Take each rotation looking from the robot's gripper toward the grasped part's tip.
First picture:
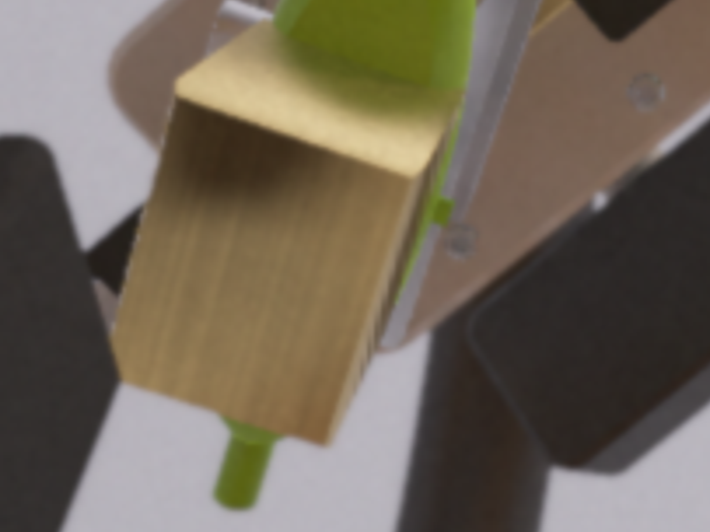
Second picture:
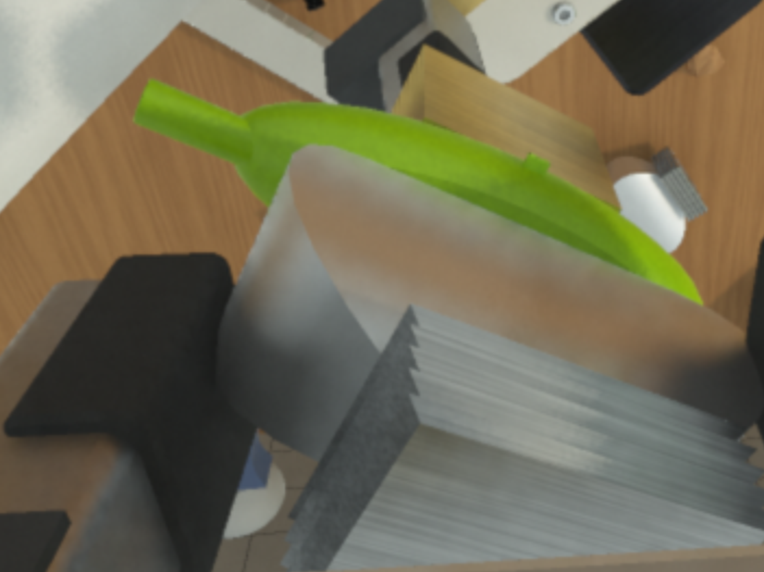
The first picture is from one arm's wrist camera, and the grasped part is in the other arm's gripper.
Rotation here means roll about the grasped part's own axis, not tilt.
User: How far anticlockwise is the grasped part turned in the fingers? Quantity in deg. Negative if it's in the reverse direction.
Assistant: -30

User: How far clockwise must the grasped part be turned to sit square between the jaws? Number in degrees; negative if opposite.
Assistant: -30

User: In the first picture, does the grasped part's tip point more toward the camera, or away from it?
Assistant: toward
